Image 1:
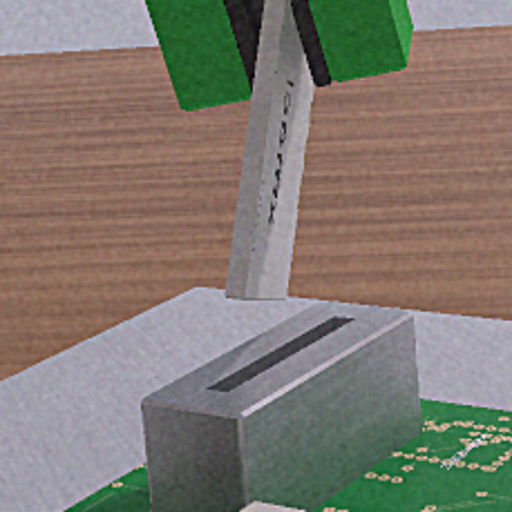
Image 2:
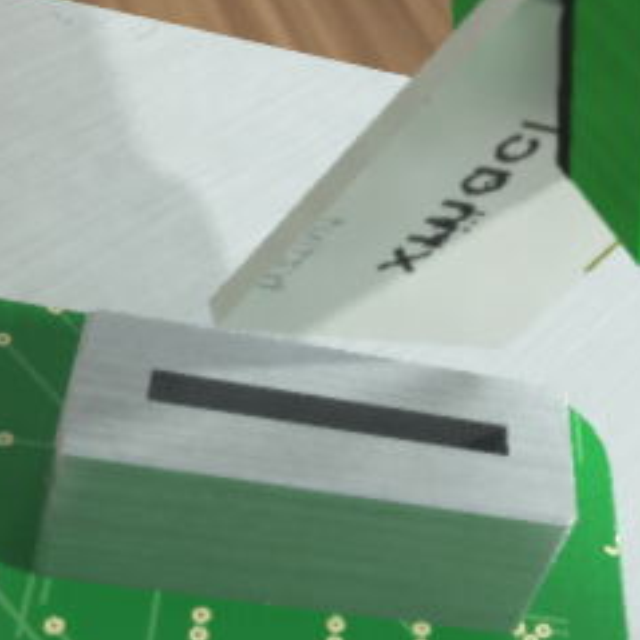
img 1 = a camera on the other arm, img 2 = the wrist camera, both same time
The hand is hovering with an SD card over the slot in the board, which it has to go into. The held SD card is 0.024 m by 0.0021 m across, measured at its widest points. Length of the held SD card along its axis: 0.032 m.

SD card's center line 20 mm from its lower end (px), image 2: (545, 151)
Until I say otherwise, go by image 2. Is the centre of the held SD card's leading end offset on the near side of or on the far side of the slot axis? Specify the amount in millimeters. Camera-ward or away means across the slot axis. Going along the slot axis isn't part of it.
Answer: Far side, 3.4 mm
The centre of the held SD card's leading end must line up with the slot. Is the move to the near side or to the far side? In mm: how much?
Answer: Near side, 3.4 mm
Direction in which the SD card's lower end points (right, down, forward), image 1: [-0.13, 0.98, -0.15]
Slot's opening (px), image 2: (334, 413)
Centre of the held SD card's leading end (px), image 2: (365, 328)
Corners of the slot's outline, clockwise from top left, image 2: (152, 368), (507, 426), (508, 456), (146, 400)
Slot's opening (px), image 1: (283, 352)
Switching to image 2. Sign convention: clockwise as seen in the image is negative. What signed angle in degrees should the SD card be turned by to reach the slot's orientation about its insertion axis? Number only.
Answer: -22.7
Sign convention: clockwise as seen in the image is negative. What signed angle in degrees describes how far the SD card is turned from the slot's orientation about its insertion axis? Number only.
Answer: 22.7
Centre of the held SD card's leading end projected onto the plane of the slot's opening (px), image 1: (261, 346)
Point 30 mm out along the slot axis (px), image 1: (259, 71)
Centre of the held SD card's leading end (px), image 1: (256, 299)
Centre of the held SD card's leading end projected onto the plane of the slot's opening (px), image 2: (347, 378)
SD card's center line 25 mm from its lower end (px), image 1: (288, 66)
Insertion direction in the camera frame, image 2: [-0.34, 0.73, 0.59]
